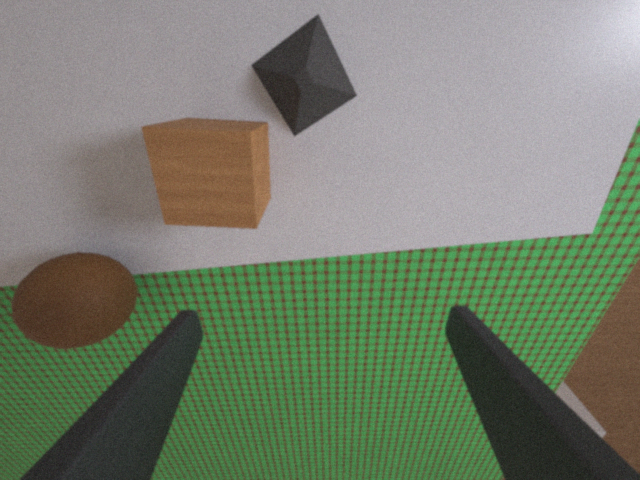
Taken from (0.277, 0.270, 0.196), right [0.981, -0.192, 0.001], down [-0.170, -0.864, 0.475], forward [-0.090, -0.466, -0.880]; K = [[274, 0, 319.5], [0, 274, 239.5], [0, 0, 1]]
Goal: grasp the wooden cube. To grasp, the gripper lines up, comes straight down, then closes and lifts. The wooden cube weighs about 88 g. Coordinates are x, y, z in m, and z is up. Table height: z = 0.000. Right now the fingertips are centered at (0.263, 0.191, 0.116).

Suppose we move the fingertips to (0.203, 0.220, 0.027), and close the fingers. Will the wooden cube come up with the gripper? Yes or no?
Yes
